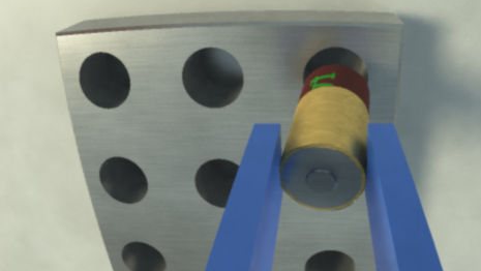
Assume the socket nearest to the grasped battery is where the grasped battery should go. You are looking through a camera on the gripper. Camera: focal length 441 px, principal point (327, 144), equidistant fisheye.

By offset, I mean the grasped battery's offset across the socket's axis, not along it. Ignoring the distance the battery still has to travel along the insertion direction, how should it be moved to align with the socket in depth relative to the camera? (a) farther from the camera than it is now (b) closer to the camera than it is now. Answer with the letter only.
b

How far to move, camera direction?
2.9 mm toward the camera.

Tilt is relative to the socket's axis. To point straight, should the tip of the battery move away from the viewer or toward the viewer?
away

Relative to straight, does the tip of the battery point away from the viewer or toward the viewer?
toward

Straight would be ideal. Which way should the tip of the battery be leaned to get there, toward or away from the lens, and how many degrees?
Away from the lens, 9.5°

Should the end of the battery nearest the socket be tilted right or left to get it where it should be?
left
